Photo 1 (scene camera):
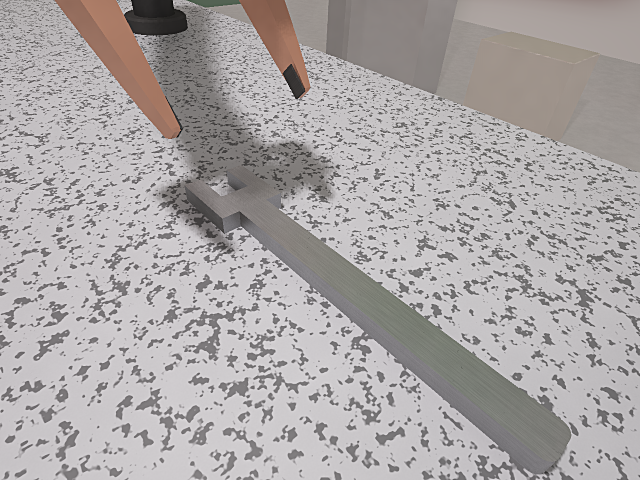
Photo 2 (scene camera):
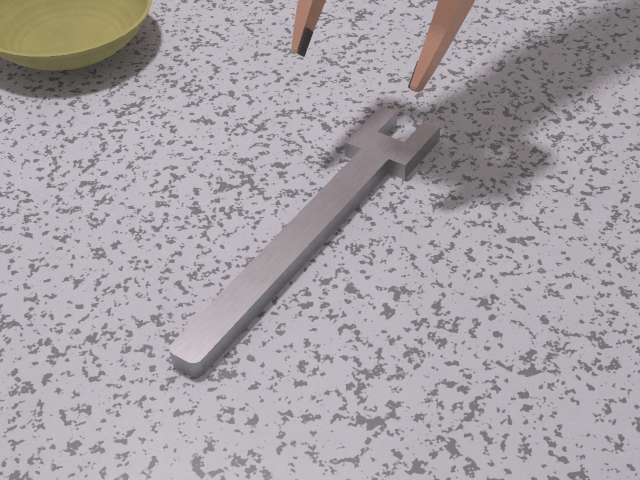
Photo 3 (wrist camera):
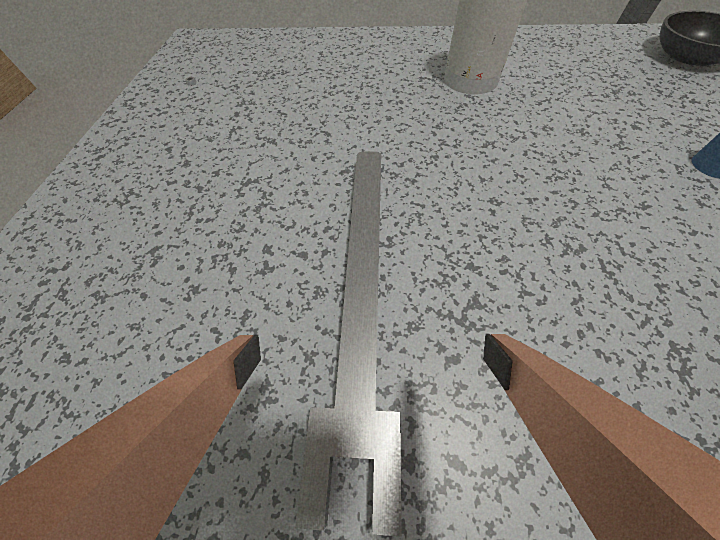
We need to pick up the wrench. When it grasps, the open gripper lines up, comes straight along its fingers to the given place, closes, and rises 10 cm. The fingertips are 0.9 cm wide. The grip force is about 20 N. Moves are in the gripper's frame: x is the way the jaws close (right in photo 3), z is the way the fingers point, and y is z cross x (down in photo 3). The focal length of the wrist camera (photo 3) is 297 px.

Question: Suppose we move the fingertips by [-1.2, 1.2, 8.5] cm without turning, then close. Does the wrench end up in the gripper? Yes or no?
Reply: Yes
